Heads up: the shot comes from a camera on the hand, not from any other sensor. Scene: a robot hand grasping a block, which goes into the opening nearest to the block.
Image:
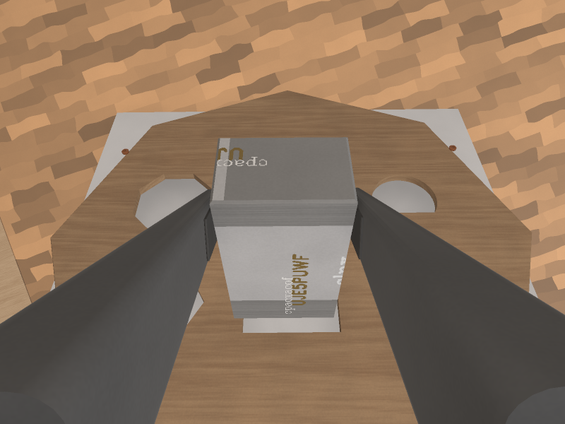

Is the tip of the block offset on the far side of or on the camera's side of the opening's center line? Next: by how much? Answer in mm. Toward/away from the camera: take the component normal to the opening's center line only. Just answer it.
7 mm to the camera's side
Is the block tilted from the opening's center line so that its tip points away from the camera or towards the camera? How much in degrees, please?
0 degrees
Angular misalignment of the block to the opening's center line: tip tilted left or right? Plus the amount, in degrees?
0 degrees
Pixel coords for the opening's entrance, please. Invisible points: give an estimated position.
[290, 300]
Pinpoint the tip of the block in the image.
[283, 289]
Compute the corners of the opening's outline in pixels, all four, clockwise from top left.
[245, 272], [335, 271], [341, 332], [241, 333]
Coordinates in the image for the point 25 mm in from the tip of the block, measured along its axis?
[283, 260]
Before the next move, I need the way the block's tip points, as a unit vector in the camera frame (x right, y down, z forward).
[0.00, 0.62, 0.78]
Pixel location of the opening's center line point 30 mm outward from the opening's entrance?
[291, 271]
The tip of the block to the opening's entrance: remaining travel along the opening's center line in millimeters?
26 mm
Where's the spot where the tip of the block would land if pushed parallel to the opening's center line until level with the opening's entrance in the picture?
[283, 313]
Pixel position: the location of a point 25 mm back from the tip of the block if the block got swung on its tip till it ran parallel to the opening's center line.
[283, 260]
